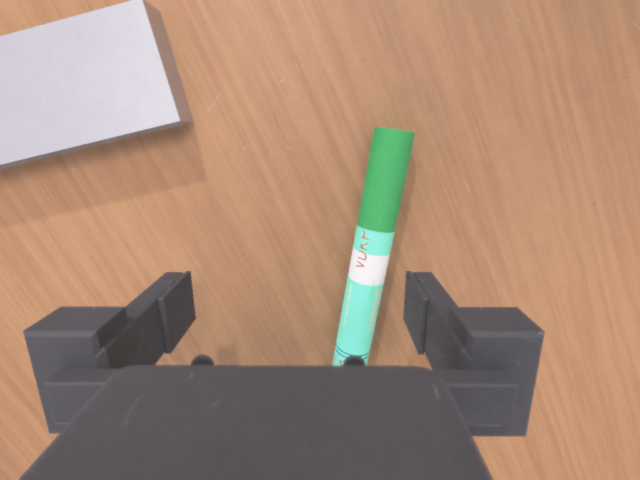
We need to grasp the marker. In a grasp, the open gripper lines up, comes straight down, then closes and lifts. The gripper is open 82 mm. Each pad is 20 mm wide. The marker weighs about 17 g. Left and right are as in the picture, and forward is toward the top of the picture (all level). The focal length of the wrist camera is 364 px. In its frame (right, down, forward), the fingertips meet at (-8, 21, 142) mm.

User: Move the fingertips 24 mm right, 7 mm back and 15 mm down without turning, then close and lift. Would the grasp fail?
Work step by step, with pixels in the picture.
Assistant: Open fingertips: (263, 296) and (453, 296)
Their height above the table: 14 mm
Way in: clear.
The fingers overlap it by 2 mm from their tips.
They meet a corner or a slope.
That's too steep for friction to hold.
Answer: Yes.
